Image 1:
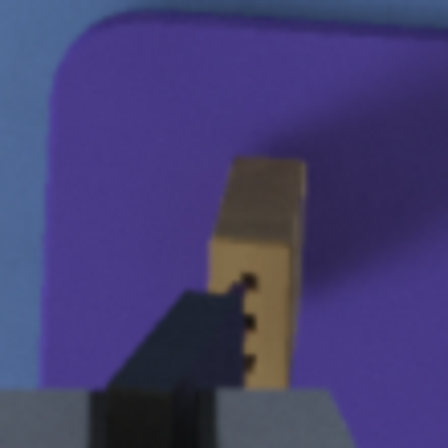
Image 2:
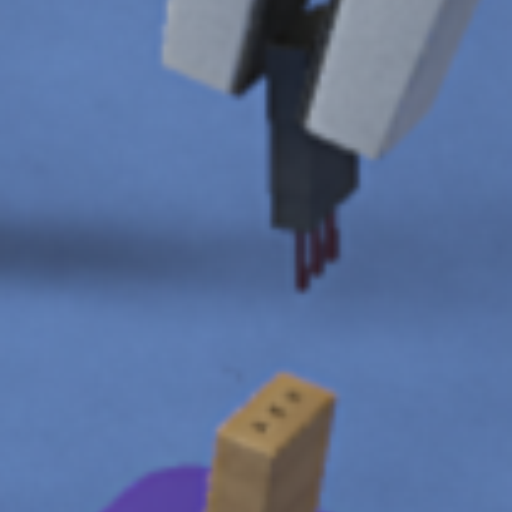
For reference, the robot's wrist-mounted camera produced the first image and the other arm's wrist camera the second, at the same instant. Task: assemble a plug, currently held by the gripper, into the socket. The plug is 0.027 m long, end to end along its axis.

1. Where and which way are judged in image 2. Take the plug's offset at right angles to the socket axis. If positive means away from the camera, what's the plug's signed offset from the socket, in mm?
+4.0 mm
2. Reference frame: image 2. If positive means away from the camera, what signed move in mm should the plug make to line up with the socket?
-4.0 mm
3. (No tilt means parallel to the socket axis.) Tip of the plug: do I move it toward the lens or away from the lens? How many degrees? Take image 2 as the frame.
Away from the lens, 4°
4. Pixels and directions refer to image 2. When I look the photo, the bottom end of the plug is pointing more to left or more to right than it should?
right
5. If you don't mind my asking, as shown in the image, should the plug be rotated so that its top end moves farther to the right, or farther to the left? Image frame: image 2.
Its top end should move 9° farther to the right.
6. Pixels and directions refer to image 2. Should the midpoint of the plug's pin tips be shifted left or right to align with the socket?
left
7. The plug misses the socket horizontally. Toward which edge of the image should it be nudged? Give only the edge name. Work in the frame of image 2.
left
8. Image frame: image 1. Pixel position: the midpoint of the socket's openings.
(248, 323)
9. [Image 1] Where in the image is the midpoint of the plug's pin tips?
(239, 333)
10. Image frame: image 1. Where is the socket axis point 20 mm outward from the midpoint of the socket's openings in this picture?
(231, 417)
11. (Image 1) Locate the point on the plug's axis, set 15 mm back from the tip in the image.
(188, 405)
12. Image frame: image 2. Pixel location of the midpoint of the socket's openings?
(278, 410)
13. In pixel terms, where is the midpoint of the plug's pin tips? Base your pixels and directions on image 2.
(317, 275)
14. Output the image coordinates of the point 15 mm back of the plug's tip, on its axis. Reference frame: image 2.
(314, 140)
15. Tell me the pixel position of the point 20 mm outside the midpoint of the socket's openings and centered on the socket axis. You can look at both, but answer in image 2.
(303, 248)
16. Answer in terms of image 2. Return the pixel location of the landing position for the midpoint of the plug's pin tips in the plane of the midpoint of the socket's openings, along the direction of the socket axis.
(298, 391)
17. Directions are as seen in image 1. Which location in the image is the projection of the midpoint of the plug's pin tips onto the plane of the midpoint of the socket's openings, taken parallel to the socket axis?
(251, 271)
